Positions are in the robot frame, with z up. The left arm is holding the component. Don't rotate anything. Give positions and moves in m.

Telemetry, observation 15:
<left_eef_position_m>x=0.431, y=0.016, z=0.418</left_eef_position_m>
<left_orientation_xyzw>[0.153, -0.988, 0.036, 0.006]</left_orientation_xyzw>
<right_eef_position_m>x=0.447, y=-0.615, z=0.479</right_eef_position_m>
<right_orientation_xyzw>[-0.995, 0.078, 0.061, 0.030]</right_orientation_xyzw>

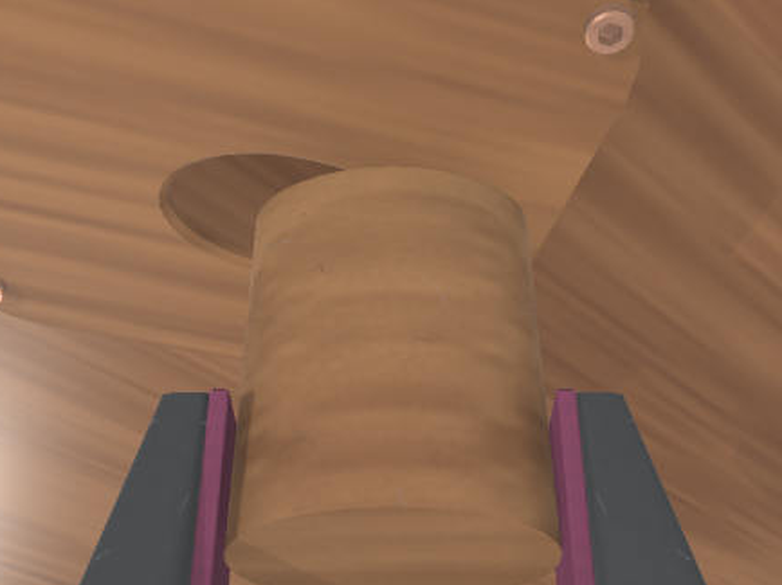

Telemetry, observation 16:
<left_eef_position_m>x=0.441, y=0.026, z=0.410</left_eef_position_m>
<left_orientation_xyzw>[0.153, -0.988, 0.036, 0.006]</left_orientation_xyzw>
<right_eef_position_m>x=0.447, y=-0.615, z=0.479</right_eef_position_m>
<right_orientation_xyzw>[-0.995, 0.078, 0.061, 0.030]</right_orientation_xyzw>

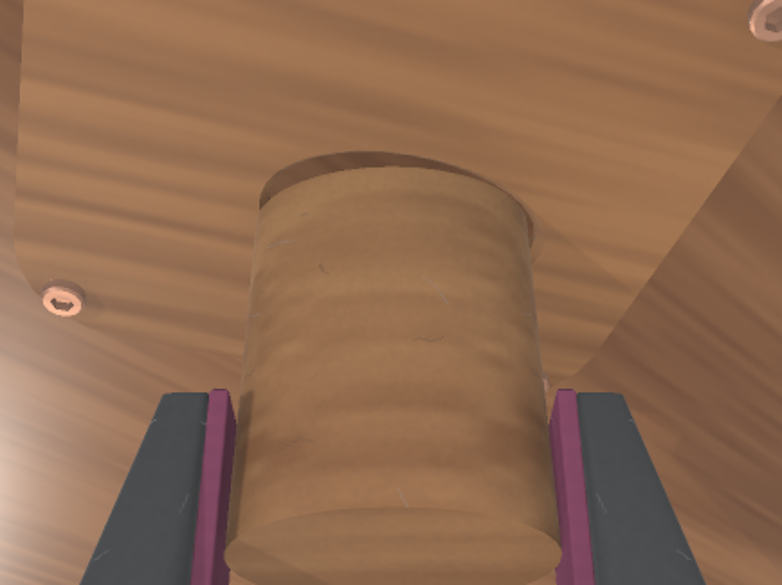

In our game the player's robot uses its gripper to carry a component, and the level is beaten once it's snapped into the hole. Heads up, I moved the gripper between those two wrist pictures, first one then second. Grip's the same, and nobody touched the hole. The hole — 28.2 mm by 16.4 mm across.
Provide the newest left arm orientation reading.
[0.153, -0.988, 0.036, 0.006]
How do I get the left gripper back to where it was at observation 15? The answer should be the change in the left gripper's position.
x=-0.010, y=-0.010, z=0.008
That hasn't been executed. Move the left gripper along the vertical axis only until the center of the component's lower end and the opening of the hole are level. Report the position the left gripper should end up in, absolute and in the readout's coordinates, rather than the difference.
x=0.441, y=0.026, z=0.410
